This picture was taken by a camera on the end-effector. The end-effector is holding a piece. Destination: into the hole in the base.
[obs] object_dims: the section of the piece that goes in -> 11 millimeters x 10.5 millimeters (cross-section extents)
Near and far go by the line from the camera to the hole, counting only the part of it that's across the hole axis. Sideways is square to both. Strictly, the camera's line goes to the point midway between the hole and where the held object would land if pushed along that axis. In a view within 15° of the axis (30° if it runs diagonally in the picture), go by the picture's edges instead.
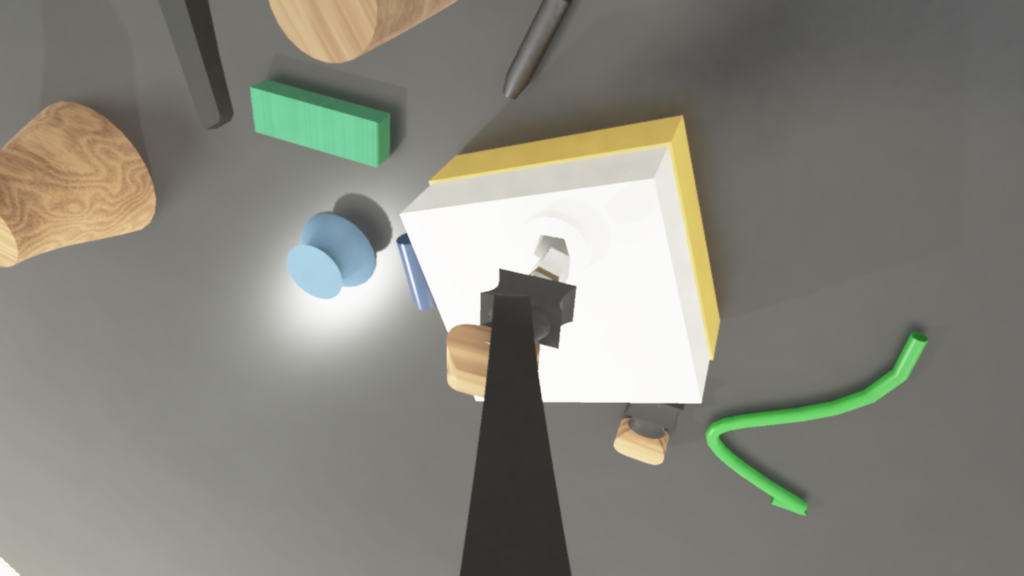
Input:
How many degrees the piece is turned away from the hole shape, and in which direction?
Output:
19° clockwise
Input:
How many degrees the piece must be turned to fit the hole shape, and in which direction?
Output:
19° counterclockwise
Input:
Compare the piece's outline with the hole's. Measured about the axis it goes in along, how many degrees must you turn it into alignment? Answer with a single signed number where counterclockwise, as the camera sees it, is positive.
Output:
+19 degrees
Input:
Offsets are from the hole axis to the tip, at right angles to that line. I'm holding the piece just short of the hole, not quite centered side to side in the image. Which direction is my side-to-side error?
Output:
Rightward.
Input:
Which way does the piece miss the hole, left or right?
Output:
right
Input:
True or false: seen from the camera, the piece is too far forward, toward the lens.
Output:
True
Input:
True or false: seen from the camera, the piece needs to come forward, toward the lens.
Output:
False
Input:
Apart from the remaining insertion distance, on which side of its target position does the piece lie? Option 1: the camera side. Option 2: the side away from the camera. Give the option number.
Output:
1
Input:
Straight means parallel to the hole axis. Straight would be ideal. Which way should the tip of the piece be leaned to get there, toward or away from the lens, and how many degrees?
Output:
Toward the lens, 2°
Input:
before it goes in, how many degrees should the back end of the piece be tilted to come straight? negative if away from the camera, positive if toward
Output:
-2°
